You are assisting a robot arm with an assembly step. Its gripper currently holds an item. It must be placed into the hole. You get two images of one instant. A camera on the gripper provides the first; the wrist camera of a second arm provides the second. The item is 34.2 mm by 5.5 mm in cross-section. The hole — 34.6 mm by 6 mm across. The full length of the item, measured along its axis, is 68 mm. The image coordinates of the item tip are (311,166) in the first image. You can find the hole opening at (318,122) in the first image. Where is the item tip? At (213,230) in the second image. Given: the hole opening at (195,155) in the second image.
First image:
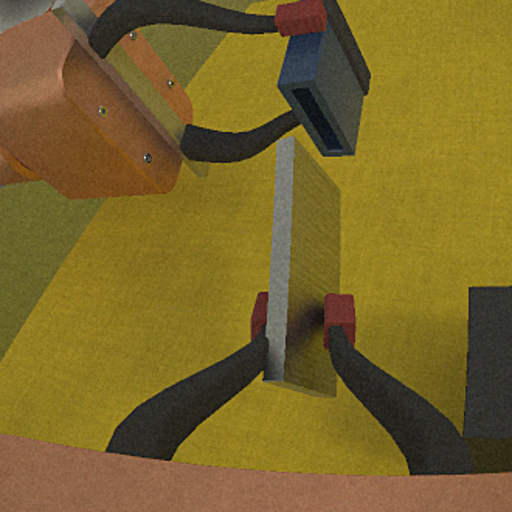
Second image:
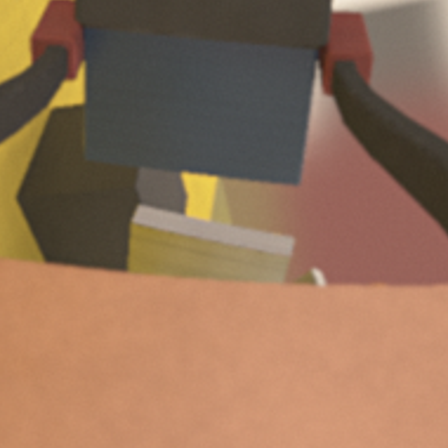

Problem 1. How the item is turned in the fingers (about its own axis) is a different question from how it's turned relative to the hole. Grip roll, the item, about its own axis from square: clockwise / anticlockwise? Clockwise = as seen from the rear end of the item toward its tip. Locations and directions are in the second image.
Anticlockwise
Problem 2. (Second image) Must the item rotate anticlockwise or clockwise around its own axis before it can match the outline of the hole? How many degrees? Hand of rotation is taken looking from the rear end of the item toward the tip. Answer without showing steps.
3.3° clockwise
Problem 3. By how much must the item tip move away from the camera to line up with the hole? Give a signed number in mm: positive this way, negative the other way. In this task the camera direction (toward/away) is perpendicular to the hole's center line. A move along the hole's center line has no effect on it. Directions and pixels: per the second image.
-2
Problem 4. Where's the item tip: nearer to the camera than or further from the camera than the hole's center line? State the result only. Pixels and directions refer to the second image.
Further
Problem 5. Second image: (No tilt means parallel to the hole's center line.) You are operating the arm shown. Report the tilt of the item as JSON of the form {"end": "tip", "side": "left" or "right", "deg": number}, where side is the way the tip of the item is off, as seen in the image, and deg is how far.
{"end": "tip", "side": "right", "deg": 2.3}
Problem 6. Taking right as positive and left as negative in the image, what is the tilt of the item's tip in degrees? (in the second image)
2.3°
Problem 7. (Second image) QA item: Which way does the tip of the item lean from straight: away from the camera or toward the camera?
The tip leans 9.7° toward the camera.
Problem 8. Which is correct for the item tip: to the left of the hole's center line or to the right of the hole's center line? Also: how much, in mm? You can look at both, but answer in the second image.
5 mm right
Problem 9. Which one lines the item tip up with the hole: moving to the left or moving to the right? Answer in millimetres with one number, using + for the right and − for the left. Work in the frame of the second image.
-5
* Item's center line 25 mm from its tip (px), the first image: (309,240)
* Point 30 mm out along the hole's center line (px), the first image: (302,199)
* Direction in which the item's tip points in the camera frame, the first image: [0.09, -0.93, 0.37]
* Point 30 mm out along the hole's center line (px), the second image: (186,269)
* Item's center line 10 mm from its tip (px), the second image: (207,260)
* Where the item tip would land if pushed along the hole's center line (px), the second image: (220,150)
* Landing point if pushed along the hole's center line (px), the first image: (322,113)
